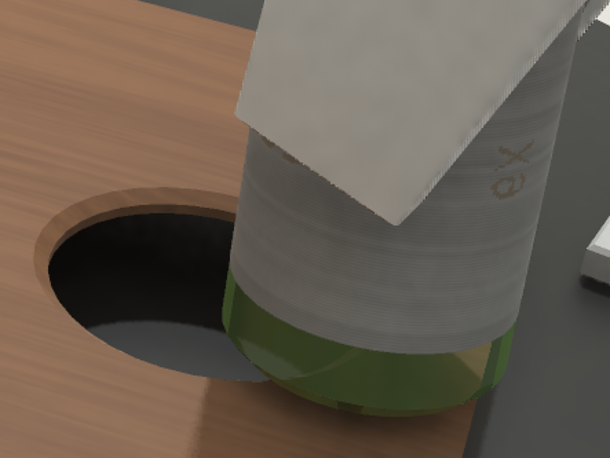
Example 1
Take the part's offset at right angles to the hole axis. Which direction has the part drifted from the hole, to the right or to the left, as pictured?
It has drifted to the right.
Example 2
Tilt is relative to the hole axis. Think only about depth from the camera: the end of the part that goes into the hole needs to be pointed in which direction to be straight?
Away from the camera
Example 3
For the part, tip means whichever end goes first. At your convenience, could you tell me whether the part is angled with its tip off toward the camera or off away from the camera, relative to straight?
Toward
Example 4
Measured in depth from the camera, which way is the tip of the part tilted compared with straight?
Toward the camera
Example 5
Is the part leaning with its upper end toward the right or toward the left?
Its upper end is leaning toward the left.
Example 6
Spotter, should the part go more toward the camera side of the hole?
No
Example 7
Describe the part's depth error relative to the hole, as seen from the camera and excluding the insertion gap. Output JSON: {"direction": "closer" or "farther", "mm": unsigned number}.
{"direction": "closer", "mm": 11.2}
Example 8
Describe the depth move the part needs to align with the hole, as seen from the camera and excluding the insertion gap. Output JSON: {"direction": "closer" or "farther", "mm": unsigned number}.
{"direction": "farther", "mm": 11.2}
